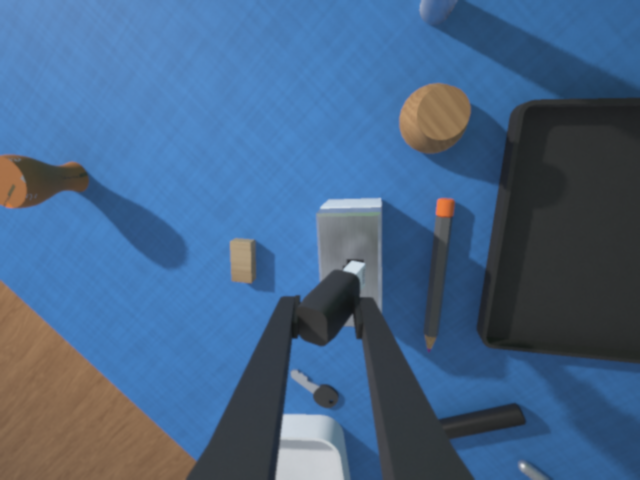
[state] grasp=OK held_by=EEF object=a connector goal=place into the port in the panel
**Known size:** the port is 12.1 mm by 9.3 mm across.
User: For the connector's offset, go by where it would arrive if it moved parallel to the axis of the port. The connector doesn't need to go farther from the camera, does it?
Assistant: Yes, it does.

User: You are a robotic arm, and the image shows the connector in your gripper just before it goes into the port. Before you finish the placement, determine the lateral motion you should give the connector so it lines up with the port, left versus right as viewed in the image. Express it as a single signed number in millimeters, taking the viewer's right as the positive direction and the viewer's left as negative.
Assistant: -1.7 mm

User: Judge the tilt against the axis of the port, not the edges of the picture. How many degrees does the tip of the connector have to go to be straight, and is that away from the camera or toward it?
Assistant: 10°, away from the camera

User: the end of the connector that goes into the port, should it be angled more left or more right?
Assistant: left

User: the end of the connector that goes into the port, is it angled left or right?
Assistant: right
